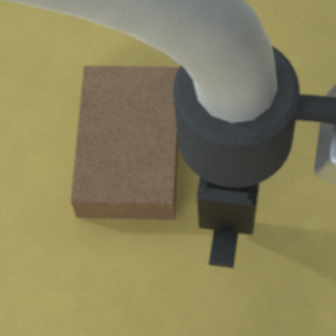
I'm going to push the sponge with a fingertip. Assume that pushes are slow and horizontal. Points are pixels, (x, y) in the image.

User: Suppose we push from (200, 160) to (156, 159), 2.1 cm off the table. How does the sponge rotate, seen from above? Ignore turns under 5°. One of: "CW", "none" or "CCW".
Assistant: CW
